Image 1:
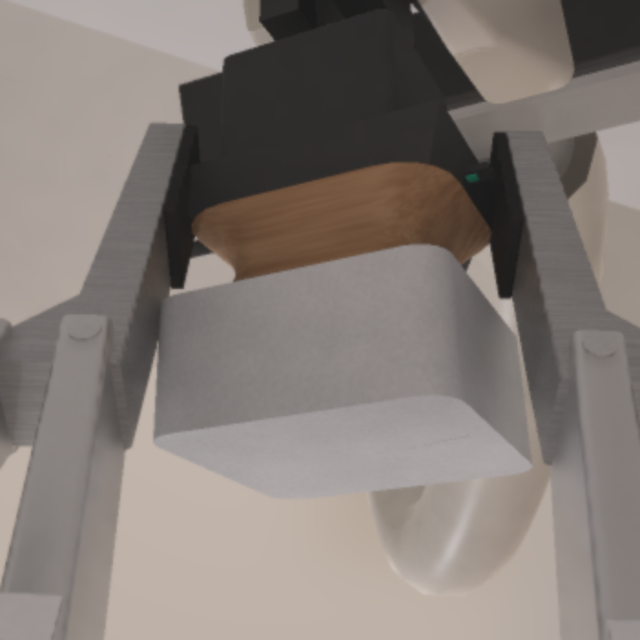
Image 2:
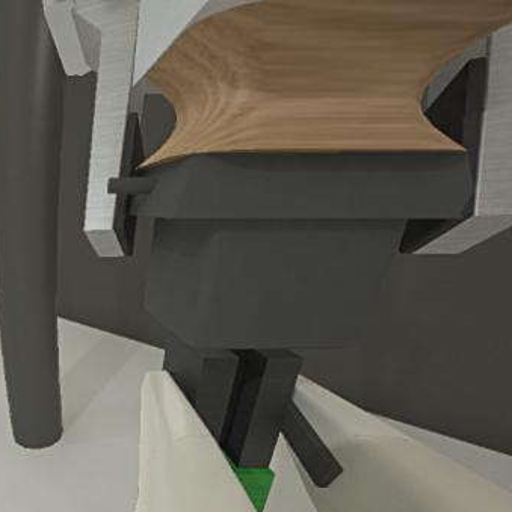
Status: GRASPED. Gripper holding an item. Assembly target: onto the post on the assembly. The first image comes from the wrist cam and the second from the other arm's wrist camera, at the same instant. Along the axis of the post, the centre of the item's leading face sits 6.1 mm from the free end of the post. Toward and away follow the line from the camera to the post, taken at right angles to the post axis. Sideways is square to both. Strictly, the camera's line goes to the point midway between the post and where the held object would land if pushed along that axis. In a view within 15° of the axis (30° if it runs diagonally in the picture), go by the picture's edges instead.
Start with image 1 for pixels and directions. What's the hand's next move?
Move the item 0.6 mm to the right and 5.4 mm nearer to the camera. Then slide it straight on.
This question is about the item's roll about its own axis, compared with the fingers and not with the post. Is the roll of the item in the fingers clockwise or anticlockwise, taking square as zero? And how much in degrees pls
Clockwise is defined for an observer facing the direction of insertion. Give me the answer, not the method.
24° anticlockwise
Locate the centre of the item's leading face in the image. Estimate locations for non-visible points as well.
(337, 81)
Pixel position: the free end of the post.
(339, 38)
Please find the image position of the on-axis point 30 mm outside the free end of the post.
(344, 174)
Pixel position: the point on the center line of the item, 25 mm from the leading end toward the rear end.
(342, 195)
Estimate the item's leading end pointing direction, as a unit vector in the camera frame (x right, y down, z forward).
[-0.01, -0.89, 0.46]
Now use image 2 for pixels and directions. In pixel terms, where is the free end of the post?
(228, 341)
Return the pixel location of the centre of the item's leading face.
(233, 323)
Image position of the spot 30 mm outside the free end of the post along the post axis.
(257, 213)
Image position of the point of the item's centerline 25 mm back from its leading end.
(260, 207)
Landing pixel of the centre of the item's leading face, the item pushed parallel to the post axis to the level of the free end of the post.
(228, 347)
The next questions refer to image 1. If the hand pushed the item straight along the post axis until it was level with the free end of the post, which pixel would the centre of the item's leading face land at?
(336, 56)
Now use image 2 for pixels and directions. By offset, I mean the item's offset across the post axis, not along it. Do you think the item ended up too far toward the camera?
Yes
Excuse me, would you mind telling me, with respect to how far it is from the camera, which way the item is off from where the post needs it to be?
Too near the camera
